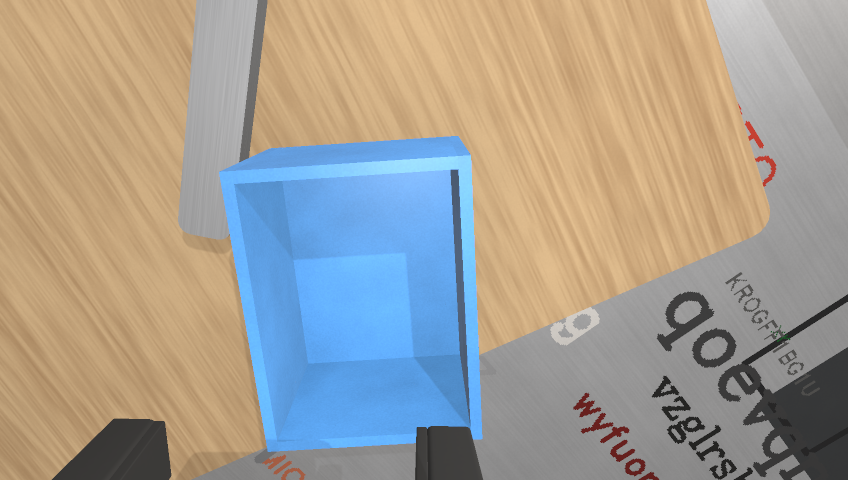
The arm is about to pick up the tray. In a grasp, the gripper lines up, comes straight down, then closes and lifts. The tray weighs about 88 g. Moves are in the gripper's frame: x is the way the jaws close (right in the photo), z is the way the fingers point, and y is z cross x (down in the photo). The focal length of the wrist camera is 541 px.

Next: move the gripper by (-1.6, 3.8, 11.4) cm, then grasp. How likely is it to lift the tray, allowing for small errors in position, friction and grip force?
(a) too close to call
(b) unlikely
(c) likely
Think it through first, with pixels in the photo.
Open fingertips: (264, 342) and (376, 345)
Their height above the table: 2.5 cm
Way in: clear.
The fingers overlap it by 3.4 cm from their tips.
Width at the pads: 0.5 cm
Once gripped, the pads press on it head-on.
Weight: about 88 g
Center of mass: (370, 278), 4.4 cm horizontally from the middle of where it's gripped
The pads can hold that.
Answer: c
